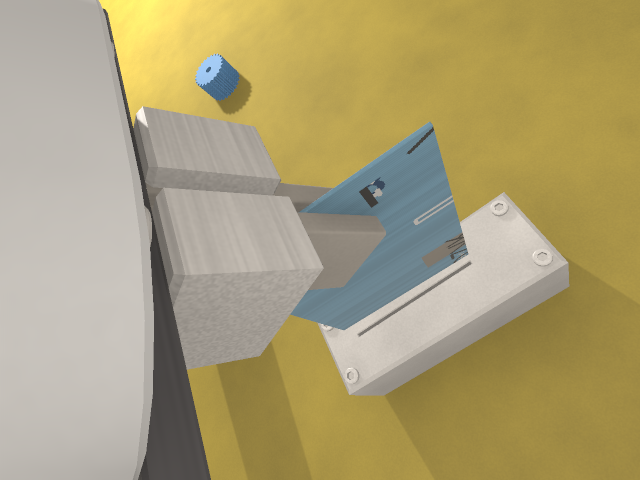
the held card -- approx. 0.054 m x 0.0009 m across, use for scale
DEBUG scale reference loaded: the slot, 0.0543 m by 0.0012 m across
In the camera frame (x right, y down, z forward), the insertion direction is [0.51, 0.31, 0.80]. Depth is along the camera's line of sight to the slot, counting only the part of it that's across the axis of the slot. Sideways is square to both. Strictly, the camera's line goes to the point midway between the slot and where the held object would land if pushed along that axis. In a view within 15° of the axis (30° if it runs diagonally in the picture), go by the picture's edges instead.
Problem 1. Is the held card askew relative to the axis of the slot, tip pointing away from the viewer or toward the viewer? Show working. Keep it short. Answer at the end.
If it were straight, the held card would be seen about 23° from end-on
It's seen about 16° from end-on
Its rear end leans 23 - 16 = 7° toward the viewer, so its tip points away from the viewer
Final answer: away
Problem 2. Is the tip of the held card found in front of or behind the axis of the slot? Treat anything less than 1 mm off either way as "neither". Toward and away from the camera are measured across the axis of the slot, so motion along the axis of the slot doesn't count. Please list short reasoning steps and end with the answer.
Tip at (403, 292), slot at (412, 300)
Gap along the axis ≈ 14.4 mm
Pushed straight in, it lands at (415, 300)
Its miss has a component of 3.3 px toward the viewer
Scale that way ≈ 2.41 px/mm
Offset = 3.3 / 2.41 = 1.4 mm
Final answer: in front
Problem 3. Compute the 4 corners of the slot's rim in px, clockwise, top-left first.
(359, 332), (467, 262), (469, 265), (361, 335)
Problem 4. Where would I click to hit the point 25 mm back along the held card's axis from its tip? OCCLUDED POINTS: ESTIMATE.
(387, 278)
